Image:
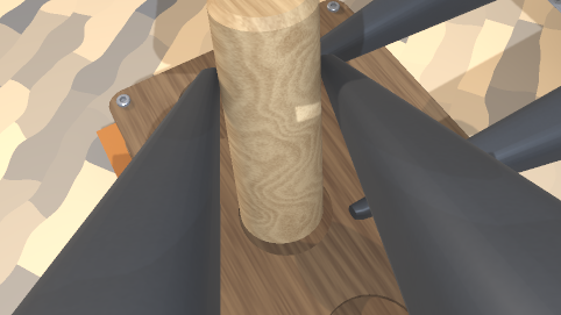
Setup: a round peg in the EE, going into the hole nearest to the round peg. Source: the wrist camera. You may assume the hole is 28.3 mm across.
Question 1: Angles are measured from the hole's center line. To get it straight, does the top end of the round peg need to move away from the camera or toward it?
Toward
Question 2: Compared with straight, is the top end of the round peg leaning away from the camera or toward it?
Away
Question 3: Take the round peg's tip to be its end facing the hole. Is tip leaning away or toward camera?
toward
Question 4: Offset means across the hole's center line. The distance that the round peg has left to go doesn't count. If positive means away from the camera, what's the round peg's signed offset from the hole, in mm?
-5.0 mm
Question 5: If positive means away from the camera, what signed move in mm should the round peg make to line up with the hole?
+5.0 mm
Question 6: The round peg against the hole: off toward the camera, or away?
toward the camera
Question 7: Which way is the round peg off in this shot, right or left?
It's off to the left.
